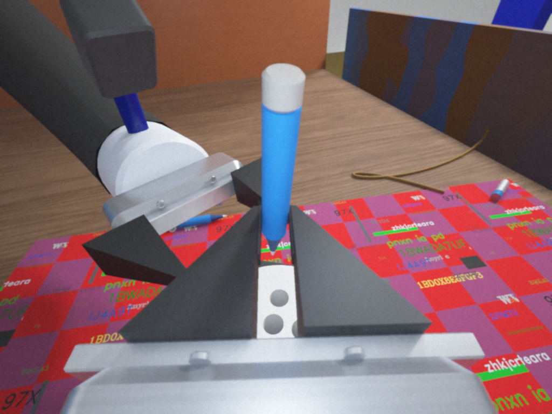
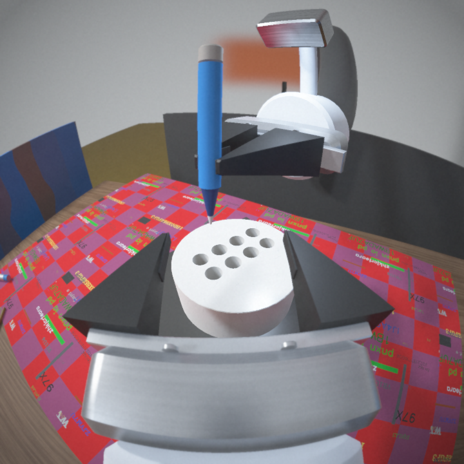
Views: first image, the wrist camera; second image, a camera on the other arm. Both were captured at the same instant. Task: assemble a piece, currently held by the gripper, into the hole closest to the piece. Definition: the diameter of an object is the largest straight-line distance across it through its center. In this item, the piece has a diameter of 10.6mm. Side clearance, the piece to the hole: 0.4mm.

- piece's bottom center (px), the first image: [272, 254]
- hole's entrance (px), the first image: [279, 297]
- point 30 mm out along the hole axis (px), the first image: [277, 266]
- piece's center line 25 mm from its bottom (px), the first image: [274, 223]
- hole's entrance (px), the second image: [213, 273]
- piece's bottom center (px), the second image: [210, 224]
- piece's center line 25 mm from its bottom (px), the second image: [209, 176]
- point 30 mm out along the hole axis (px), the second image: [210, 236]
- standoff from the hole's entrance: 39 mm
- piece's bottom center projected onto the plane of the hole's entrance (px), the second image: [215, 275]
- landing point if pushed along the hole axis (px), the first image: [276, 297]

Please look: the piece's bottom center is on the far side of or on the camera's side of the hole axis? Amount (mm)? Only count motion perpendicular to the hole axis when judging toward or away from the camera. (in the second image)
2 mm to the camera's side

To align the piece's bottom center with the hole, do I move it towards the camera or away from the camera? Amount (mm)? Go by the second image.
2 mm away

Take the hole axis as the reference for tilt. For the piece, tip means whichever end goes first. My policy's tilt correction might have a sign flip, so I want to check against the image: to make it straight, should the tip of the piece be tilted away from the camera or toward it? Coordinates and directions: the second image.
The tip should be tilted away from the camera.

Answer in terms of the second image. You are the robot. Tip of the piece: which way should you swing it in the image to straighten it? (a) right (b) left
a

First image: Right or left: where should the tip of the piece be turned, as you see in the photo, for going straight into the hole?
right

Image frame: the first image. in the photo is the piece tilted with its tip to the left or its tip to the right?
left
